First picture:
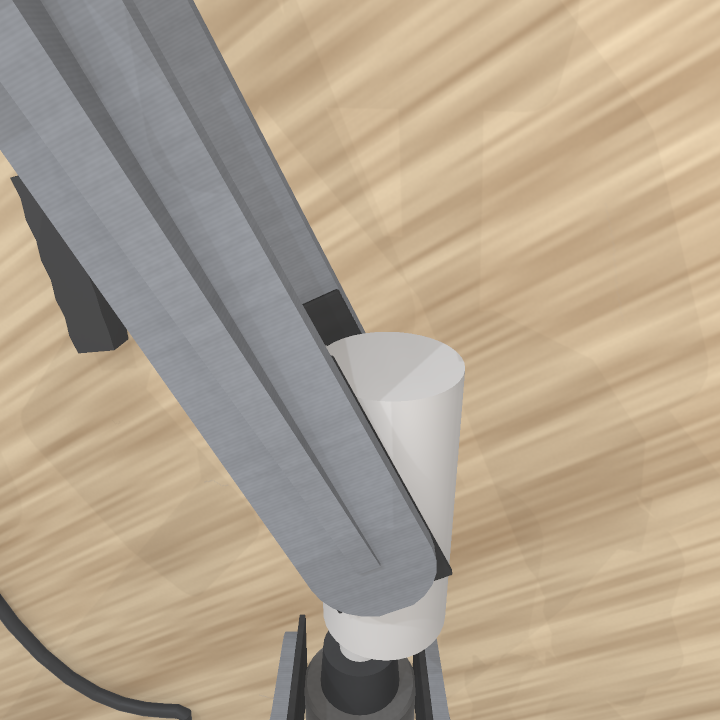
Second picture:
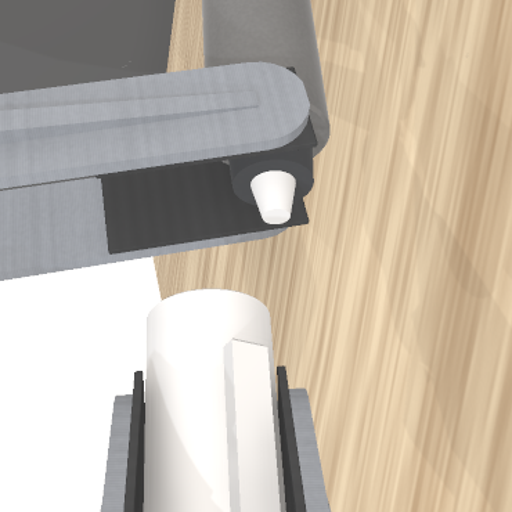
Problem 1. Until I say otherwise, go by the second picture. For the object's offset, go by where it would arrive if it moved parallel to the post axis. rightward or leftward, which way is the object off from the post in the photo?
leftward
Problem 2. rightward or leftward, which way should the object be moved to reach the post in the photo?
rightward
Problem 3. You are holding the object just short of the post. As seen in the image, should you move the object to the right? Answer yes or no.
Yes
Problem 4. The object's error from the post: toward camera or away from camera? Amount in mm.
Away from camera, 3.2 mm.
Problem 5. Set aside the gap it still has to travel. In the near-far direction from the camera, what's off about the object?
It's too far from the camera.
